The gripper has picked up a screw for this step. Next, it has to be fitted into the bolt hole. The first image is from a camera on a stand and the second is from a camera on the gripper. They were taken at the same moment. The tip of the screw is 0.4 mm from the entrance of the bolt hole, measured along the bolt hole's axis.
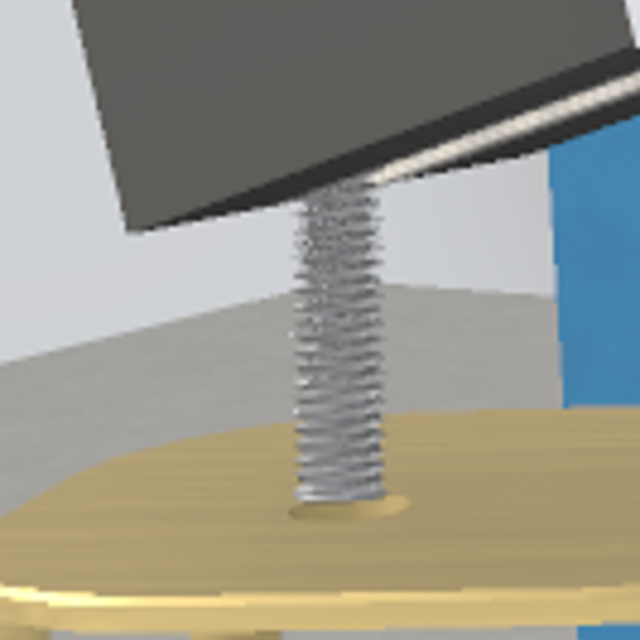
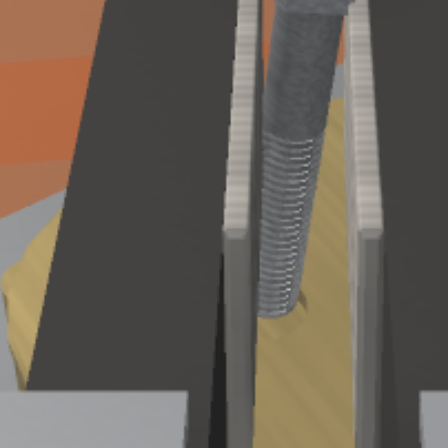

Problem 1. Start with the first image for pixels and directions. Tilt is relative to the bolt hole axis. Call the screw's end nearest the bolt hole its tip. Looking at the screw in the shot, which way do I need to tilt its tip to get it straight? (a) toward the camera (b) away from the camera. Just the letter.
b
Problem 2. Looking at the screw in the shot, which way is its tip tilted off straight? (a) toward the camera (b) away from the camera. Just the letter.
a
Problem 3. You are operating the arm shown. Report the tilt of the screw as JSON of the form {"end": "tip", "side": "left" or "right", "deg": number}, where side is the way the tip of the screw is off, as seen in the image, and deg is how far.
{"end": "tip", "side": "left", "deg": 3}
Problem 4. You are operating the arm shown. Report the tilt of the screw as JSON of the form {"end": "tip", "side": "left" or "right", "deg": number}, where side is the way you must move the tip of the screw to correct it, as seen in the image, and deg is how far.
{"end": "tip", "side": "right", "deg": 3}
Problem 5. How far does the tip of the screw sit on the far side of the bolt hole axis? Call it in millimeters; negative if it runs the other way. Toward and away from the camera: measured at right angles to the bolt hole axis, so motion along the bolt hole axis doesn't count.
+0.6
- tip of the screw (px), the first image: (340, 498)
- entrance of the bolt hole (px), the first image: (350, 507)
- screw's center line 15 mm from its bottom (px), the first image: (337, 208)
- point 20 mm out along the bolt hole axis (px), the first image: (325, 126)
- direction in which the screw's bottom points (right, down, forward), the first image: [0.02, 1.00, -0.09]
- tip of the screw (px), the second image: (267, 297)
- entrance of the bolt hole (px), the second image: (267, 307)
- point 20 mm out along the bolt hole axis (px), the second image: (263, 132)
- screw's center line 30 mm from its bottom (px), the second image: (310, 5)
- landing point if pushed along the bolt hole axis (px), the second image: (267, 300)
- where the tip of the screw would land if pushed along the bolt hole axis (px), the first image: (341, 506)
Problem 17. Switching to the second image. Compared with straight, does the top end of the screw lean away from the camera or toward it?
away
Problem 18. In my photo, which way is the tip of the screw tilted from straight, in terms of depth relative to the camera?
Toward the camera
